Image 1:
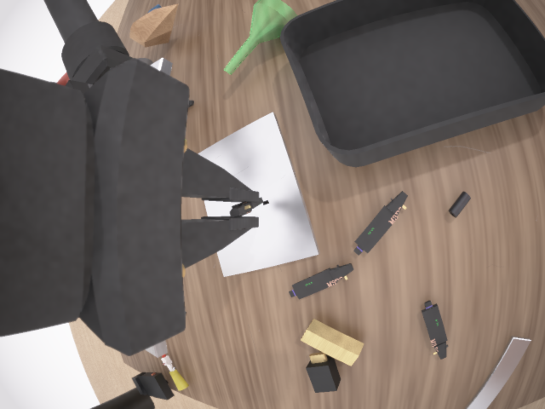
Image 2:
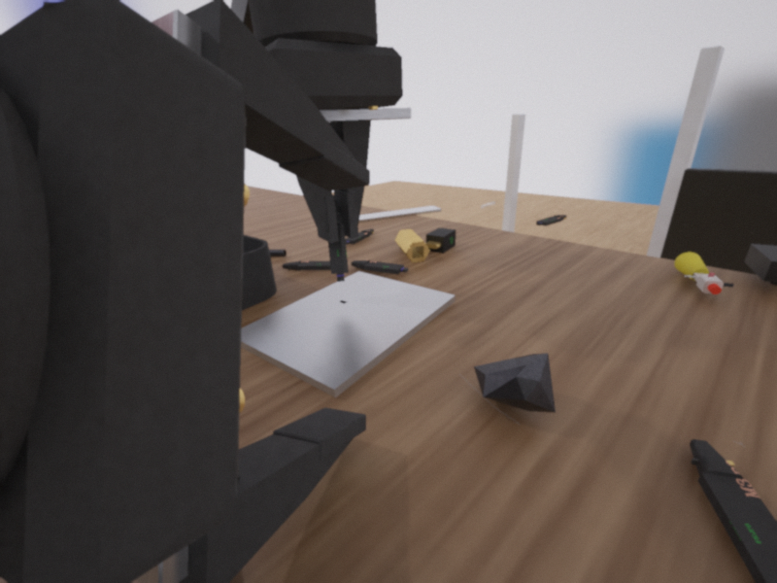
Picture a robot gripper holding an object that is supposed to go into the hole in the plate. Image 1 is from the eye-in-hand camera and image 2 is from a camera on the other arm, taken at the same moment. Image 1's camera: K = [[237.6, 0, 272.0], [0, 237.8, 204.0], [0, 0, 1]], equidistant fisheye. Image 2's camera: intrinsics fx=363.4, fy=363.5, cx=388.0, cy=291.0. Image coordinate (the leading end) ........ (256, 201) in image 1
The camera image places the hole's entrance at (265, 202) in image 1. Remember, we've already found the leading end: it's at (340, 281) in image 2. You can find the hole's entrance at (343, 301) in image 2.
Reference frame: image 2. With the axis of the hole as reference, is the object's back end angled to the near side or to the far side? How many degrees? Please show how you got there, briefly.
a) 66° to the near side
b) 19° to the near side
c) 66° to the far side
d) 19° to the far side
If it were straight, the object would be seen about 68° from end-on
It's seen about 87° from end-on
Its back end leans 87 - 68 = 19° to the far side, so its leading end points to the near side
Answer: d
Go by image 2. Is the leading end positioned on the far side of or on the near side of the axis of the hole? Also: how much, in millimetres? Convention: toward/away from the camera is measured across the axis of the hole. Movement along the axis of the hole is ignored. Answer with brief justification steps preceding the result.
Image 2: leading end at (340, 281), hole at (343, 301)
Image 1: leading end at (256, 201), hole at (265, 202)
Let g be the gap along the axis, d the offset away from image 2's camera, and s the offset to the right in image 2
s ≈ 0.0 mm
In image 2 it looks 12.8 mm out along the axis: 0.9 g + 0.43 d = 12.8
In image 1 it looks 6.5 mm out along the axis: 0.45 g - 0.83 d + 0.32 s = 6.5
Solving: g = 14.3 mm, d = -0.1 mm
Answer: 0.1 mm to the near side
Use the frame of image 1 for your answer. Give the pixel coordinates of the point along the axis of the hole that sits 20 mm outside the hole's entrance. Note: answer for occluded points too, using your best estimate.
(251, 201)
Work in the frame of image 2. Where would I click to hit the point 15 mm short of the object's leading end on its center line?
(338, 257)
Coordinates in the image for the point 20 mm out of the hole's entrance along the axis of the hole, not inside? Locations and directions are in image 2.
(339, 272)
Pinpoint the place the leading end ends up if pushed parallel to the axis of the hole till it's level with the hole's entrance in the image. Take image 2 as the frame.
(343, 302)
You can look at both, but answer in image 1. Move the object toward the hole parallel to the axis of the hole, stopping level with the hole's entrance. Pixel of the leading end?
(265, 202)
